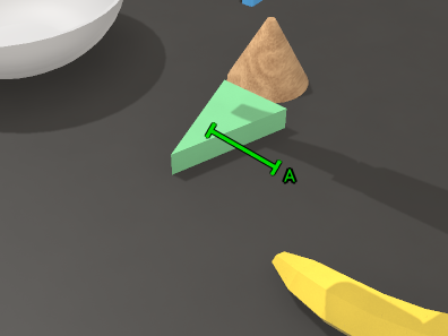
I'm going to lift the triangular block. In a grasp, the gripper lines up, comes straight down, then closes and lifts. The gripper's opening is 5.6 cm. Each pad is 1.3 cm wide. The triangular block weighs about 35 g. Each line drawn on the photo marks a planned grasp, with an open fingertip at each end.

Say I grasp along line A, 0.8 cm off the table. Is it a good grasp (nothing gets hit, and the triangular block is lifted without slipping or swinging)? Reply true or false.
false
